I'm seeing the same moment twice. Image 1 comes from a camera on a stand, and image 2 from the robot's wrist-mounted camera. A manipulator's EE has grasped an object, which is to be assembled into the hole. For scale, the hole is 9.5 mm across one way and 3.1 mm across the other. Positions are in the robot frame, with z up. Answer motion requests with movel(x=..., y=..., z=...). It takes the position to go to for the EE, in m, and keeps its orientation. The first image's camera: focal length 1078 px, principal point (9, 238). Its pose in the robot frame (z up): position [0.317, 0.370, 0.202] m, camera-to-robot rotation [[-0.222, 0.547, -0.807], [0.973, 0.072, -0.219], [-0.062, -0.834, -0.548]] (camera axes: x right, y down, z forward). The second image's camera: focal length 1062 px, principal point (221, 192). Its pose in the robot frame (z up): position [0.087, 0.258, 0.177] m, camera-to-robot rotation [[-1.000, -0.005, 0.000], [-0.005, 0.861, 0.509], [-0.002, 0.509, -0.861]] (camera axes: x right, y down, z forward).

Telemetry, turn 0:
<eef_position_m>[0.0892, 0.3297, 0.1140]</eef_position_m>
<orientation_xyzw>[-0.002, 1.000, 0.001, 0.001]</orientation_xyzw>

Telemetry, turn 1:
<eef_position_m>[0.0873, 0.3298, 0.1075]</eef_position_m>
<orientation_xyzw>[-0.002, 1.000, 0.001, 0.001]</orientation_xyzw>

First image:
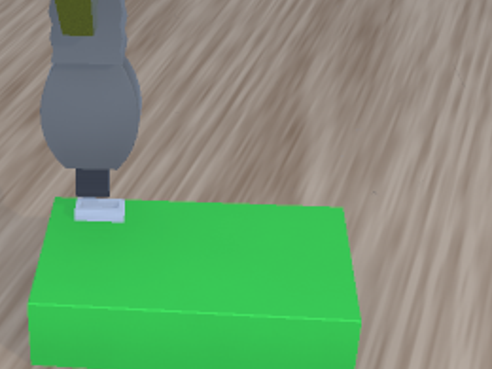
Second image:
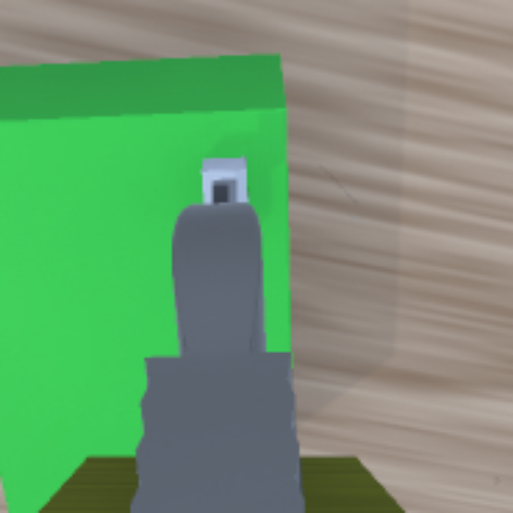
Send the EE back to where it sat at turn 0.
movel(x=0.0892, y=0.3297, z=0.1140)

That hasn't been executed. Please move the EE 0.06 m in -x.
movel(x=0.0273, y=0.3298, z=0.1075)

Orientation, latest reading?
[-0.002, 1.000, 0.001, 0.001]
